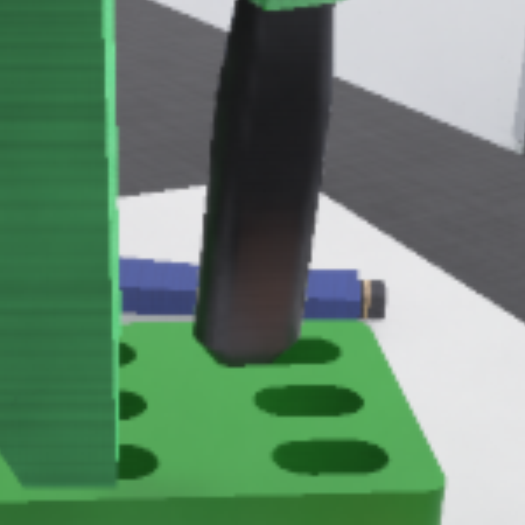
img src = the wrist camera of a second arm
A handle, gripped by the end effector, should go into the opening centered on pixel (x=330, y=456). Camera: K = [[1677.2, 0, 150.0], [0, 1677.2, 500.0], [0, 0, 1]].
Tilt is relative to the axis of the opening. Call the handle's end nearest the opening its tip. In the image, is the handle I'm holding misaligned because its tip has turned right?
No
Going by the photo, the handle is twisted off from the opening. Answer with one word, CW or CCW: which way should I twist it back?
CW
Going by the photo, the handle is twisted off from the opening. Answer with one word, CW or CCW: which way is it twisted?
CCW
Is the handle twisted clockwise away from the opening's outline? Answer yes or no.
No
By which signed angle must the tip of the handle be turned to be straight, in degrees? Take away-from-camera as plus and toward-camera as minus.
-4°
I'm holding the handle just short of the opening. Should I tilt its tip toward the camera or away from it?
Toward the camera.
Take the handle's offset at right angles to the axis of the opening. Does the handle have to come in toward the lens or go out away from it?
out
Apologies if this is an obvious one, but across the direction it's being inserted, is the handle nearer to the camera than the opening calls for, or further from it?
nearer
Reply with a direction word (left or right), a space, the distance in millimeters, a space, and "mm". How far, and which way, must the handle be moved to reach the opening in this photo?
right 14 mm
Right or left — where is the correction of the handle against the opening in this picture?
Right
